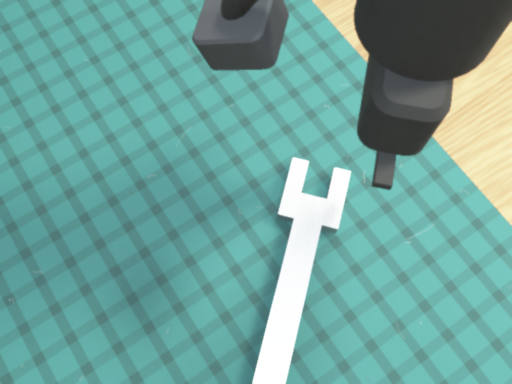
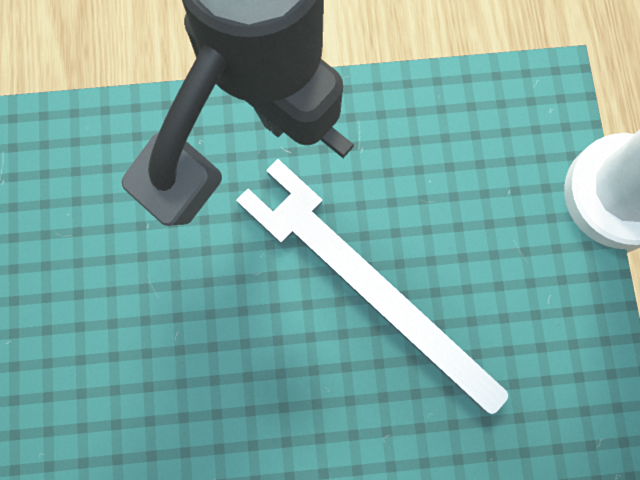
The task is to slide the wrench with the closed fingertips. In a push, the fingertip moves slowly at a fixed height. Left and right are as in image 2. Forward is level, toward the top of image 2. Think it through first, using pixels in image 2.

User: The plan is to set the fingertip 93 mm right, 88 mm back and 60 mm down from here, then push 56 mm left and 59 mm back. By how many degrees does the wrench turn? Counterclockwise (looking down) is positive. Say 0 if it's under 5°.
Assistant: Center of mass: (363, 279)
Path: (398, 265) to (326, 342)
Looking along the push, its line passes 12 mm left of the center of mass.
Pushing on the left turns it clockwise.
Answer: -28
